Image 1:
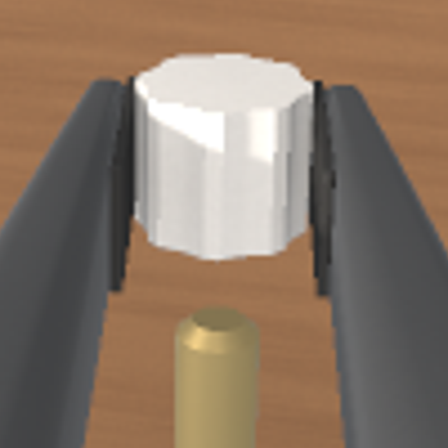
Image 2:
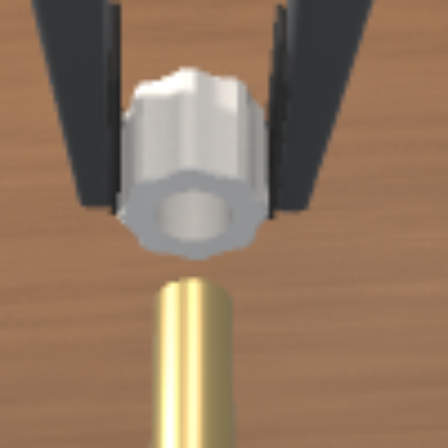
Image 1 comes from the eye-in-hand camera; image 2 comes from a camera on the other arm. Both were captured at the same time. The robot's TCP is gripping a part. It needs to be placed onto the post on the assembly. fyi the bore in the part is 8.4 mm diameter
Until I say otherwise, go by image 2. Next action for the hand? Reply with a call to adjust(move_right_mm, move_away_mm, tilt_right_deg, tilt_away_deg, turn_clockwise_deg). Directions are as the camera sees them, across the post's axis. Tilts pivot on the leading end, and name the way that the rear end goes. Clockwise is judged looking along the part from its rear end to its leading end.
adjust(0.0, 0.0, 0, 0, 0)
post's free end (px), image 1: (218,318)
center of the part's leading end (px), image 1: (221,224)
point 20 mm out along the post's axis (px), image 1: (223,125)
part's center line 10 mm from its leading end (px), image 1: (223,125)
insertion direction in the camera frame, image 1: [0.00, 0.94, 0.35]
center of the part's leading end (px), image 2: (193,216)
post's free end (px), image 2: (193,291)
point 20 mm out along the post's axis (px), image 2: (193,146)
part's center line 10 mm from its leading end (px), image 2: (193,146)
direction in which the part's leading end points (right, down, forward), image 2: [-0.04, 0.87, -0.49]
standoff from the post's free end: 10 mm
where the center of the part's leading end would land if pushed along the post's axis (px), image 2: (193,291)
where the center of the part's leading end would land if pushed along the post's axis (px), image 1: (218,318)
